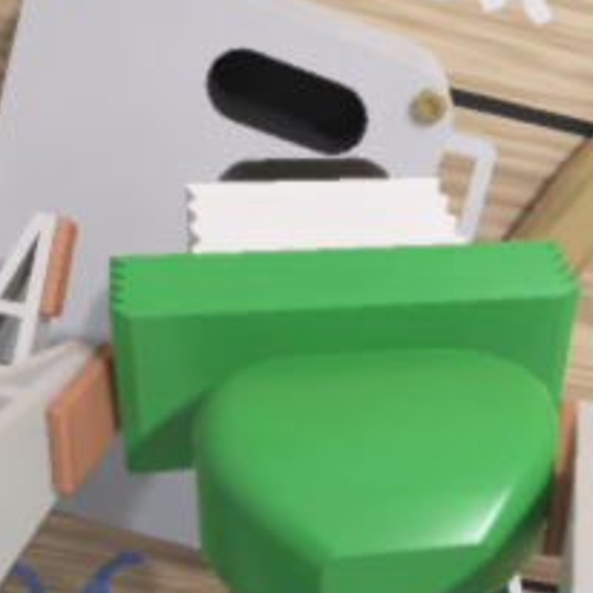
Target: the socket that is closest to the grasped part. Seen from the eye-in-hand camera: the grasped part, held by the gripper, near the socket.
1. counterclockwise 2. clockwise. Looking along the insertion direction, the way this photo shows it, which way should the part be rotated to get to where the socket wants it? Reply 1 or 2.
2
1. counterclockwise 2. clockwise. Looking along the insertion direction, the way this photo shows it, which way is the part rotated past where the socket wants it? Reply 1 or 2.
1
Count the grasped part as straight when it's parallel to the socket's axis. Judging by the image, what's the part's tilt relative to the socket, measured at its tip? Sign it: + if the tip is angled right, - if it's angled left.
-10°
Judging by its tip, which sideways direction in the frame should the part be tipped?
Right
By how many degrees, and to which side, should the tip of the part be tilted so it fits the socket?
10° to the right
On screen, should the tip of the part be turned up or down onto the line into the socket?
down
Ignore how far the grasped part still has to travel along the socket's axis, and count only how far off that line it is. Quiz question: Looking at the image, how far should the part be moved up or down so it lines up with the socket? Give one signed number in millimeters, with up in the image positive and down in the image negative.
+2.3 mm
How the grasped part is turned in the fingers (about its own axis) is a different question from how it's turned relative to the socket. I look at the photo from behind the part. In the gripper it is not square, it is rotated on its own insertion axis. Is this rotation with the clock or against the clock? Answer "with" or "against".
with
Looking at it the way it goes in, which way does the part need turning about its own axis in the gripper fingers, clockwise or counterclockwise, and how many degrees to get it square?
2° counterclockwise
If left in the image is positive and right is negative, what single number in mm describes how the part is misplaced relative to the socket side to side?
-5.3 mm
